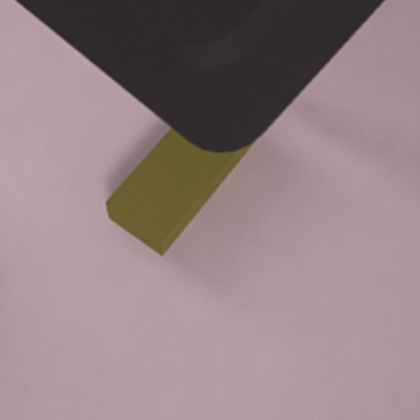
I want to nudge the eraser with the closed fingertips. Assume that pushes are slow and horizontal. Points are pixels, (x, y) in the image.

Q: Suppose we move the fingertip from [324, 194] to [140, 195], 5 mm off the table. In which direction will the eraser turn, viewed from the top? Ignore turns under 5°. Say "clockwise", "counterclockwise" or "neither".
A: clockwise
